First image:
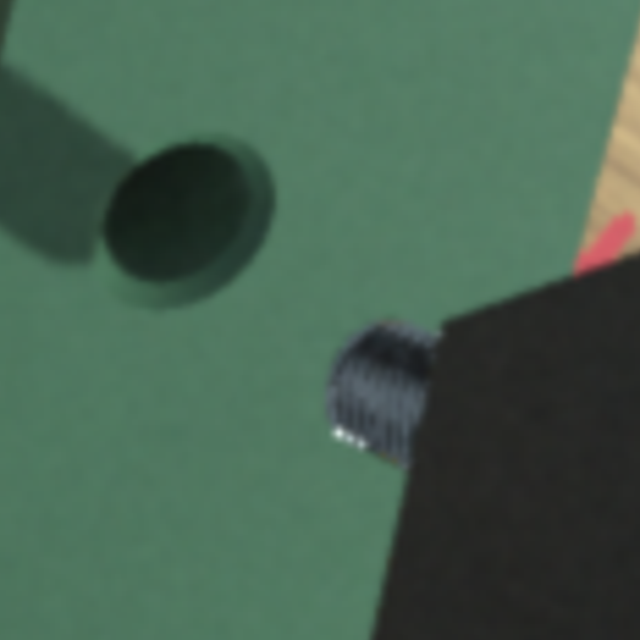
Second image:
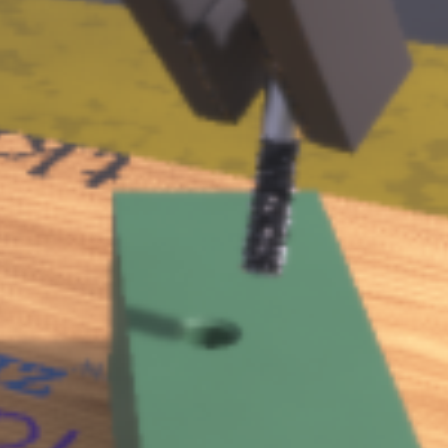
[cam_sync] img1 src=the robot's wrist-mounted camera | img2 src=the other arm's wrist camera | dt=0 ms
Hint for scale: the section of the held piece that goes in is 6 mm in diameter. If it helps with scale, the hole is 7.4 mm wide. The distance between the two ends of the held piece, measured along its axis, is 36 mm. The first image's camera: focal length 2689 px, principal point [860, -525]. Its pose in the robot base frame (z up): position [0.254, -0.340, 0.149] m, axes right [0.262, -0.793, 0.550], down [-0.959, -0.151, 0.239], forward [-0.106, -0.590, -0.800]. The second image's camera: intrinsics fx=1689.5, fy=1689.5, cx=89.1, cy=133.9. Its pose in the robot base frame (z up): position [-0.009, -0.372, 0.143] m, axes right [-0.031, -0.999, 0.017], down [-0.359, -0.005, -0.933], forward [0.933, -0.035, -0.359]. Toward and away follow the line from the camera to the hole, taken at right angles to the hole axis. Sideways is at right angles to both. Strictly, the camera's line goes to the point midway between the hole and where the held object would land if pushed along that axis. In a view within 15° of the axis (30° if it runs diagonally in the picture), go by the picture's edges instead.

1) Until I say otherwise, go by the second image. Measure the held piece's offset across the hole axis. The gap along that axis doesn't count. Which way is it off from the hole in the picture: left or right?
Right
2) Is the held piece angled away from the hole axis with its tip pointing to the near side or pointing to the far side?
Near side
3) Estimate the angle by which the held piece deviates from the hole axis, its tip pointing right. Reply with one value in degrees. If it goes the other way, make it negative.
-5
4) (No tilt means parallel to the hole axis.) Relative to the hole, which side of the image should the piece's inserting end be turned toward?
Right
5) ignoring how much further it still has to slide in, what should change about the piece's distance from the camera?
make it farther
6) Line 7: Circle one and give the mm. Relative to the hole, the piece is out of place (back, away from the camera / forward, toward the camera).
Forward, toward the camera, 2 mm
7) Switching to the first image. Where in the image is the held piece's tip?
[375, 379]
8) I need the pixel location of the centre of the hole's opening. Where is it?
[184, 221]
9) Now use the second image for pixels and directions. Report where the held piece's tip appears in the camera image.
[260, 271]
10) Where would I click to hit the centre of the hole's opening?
[208, 332]
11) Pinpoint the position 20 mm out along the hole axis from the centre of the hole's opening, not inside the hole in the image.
[214, 198]
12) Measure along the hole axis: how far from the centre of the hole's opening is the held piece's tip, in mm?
11 mm
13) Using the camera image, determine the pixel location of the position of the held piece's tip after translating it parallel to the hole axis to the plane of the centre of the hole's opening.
[256, 342]
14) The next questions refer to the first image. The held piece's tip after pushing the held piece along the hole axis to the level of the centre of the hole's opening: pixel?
[290, 272]
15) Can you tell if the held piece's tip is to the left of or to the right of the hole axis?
Right
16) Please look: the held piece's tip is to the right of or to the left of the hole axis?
Right
